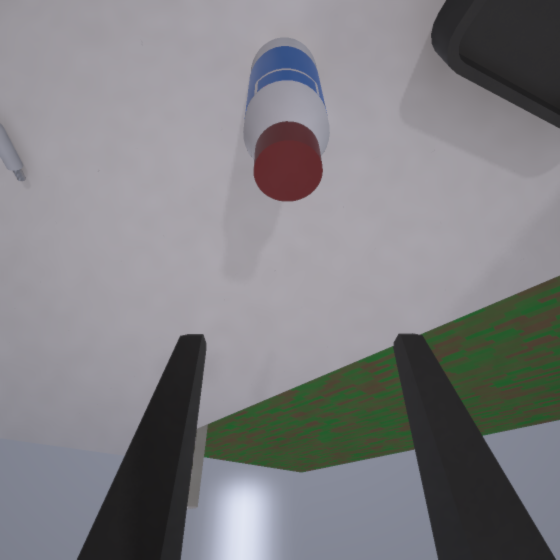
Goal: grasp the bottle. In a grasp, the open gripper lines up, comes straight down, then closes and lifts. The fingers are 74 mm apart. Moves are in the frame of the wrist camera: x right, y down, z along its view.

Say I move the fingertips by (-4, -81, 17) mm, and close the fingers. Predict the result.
It's held firmly, and lifts cleanly.

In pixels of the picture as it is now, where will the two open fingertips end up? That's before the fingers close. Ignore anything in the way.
(204, 147) and (373, 148)

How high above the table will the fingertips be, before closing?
82 mm

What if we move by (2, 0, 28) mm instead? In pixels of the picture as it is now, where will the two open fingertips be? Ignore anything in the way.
(221, 328) and (378, 327)

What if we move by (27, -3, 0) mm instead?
(275, 330) and (465, 329)
